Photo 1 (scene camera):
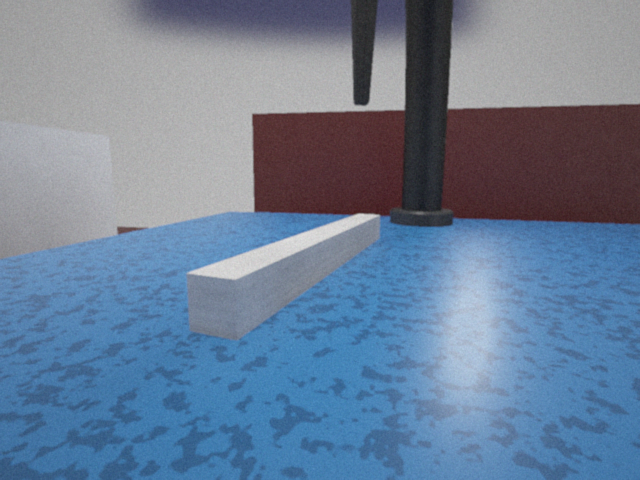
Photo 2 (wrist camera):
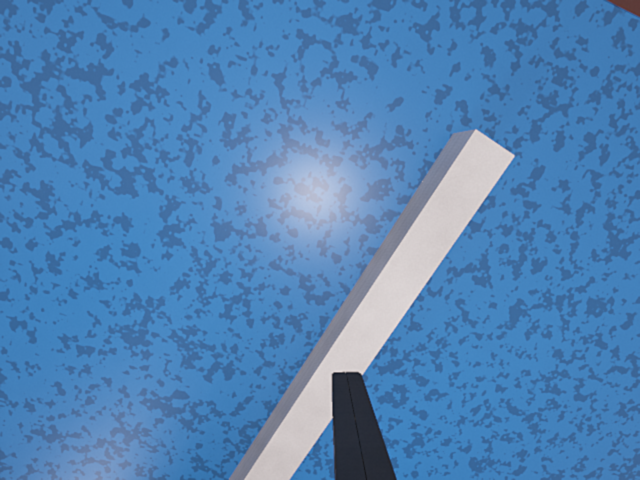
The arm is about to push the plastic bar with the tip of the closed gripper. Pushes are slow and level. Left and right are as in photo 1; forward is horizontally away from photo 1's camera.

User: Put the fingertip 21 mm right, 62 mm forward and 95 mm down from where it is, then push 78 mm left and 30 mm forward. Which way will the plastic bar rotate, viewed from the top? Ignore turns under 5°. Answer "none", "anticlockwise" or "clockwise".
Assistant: anticlockwise
